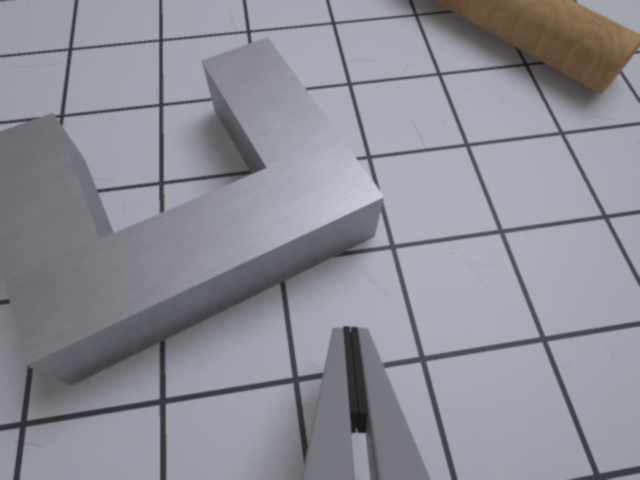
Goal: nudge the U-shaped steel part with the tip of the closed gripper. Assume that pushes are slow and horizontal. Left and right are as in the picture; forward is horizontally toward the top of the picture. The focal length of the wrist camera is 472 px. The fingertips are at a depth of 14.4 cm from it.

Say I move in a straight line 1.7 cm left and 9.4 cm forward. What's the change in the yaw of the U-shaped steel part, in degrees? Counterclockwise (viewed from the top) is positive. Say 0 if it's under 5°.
35

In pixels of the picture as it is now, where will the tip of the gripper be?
(299, 106)

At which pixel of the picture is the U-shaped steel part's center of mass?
(188, 206)

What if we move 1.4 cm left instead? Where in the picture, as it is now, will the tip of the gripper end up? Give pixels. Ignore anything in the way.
(303, 334)

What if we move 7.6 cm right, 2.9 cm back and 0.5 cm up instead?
(638, 437)
